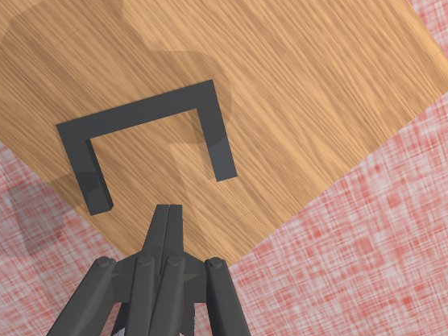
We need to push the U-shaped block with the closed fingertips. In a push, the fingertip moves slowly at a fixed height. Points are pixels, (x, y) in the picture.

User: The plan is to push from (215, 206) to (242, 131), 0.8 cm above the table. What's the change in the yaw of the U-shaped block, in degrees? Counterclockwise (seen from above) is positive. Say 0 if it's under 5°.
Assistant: 24

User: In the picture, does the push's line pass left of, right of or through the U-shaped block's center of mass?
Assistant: Right of it

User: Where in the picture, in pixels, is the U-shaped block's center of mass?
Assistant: (145, 136)

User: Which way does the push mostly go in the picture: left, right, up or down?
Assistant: up
